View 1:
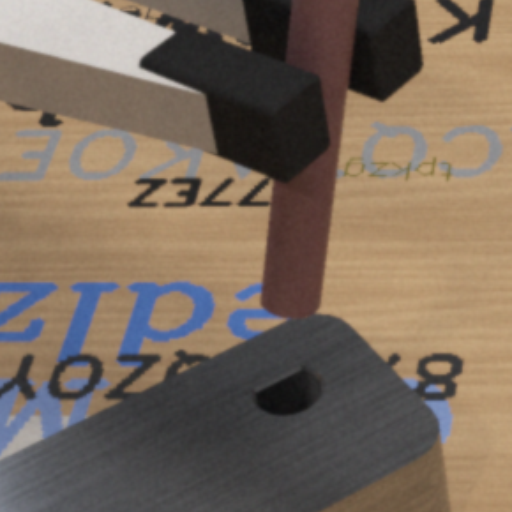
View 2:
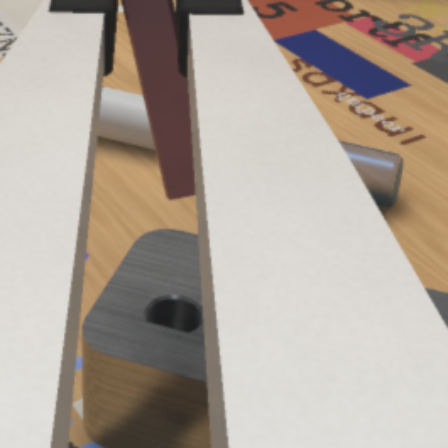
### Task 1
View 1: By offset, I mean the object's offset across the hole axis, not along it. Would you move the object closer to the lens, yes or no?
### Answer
No
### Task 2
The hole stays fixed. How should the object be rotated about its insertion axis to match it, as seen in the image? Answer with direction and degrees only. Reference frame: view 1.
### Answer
clockwise 21 degrees
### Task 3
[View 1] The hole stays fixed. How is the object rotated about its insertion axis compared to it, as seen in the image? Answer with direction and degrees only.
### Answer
counterclockwise 21 degrees
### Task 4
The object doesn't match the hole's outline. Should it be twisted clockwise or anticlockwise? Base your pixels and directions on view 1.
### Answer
clockwise
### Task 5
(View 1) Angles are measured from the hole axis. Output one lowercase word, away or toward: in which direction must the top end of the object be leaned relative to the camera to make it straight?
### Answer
toward
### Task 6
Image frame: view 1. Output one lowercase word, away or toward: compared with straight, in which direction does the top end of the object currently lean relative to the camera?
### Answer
away
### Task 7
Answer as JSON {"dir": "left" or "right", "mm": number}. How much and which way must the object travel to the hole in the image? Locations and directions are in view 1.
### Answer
{"dir": "left", "mm": 2.5}
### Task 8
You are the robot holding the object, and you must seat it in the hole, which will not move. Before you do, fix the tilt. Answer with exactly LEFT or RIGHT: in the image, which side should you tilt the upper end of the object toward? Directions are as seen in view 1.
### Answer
LEFT
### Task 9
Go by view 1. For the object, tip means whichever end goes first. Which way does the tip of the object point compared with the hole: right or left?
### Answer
Left
